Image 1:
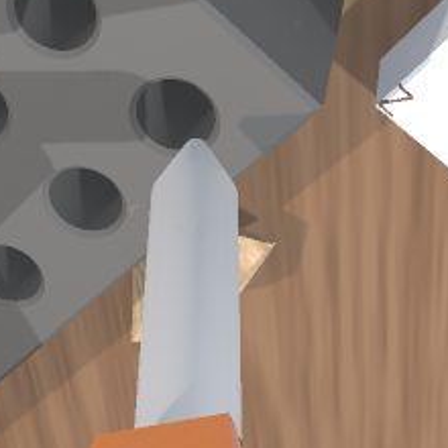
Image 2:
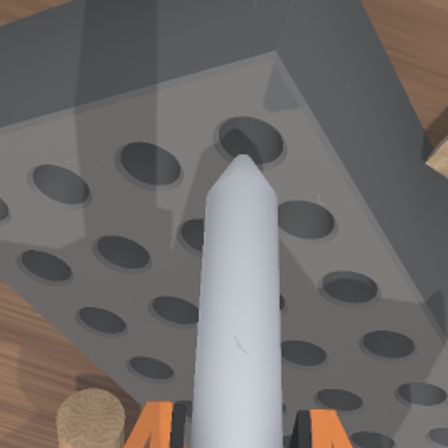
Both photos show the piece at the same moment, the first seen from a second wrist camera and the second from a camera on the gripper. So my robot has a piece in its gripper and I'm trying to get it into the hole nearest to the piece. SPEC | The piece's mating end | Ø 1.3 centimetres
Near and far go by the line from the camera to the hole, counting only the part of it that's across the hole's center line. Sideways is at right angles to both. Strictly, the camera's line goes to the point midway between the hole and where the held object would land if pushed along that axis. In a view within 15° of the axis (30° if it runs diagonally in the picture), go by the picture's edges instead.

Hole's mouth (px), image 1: (174, 118)
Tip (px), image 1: (196, 146)
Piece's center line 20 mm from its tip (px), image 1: (193, 236)
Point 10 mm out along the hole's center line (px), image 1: (161, 149)
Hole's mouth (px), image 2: (249, 144)
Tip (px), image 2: (243, 160)
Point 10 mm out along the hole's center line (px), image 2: (238, 180)
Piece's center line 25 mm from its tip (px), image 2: (240, 255)
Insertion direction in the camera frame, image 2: [0.18, -0.75, 0.63]
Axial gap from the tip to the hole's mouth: 10 mm
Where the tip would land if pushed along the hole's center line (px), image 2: (253, 125)
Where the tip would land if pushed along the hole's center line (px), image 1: (207, 115)

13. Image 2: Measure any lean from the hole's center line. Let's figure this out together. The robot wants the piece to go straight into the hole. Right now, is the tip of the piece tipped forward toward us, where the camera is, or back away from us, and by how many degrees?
Back away from us, 9 degrees.

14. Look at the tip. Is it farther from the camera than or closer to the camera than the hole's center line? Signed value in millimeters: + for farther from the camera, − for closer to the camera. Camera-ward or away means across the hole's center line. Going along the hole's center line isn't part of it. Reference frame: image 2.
-6

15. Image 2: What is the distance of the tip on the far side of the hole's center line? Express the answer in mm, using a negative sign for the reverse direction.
-6

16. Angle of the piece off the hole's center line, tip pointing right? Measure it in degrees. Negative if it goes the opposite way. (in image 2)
-10

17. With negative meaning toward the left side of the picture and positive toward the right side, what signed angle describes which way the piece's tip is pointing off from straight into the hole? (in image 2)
-10°

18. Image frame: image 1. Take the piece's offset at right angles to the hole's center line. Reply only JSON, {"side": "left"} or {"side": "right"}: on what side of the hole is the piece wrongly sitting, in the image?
{"side": "right"}

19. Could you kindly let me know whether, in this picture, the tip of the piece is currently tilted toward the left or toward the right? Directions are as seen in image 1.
The tip is tilted toward the left.
